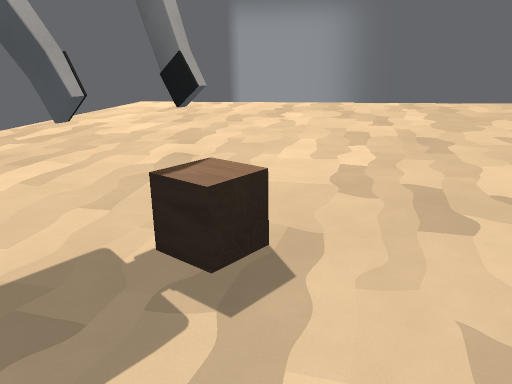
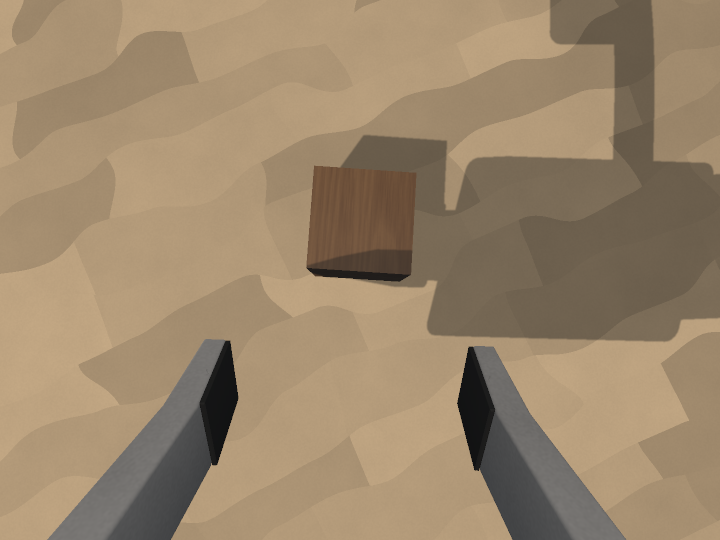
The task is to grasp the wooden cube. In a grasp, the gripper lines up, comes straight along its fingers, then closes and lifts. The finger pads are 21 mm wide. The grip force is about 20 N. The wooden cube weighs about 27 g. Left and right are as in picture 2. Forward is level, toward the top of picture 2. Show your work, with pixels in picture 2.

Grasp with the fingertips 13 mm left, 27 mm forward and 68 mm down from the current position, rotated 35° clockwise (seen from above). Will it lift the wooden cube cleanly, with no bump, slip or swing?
Open fingertips: [262, 244] and [376, 329]
Their height above the table: -7 mm
Way in: a finger hits the table at [365, 373].
Answer: No
